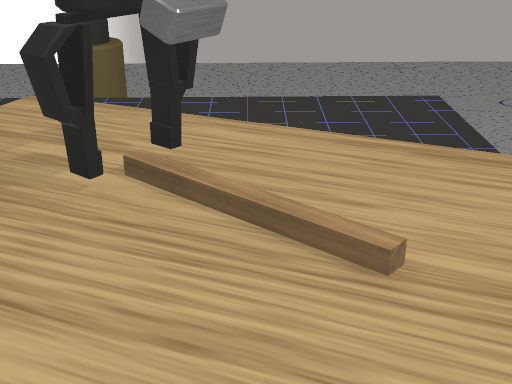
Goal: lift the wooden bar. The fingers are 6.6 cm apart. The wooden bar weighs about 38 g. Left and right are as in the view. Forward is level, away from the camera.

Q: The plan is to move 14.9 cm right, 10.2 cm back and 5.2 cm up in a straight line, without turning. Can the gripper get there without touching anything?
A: Yes
